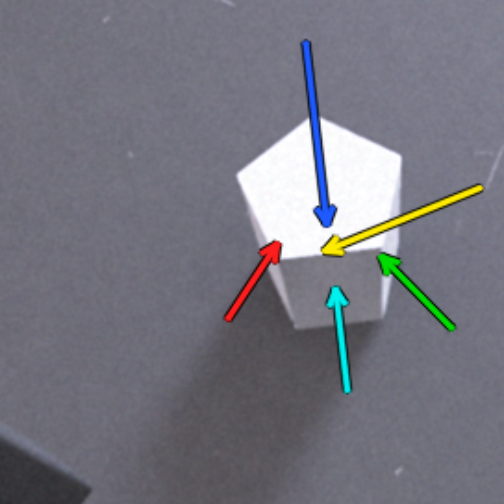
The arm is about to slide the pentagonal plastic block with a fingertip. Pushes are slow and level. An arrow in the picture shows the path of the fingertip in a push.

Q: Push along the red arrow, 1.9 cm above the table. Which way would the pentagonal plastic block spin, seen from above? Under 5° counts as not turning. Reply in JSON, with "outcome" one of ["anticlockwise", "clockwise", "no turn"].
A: {"outcome": "clockwise"}
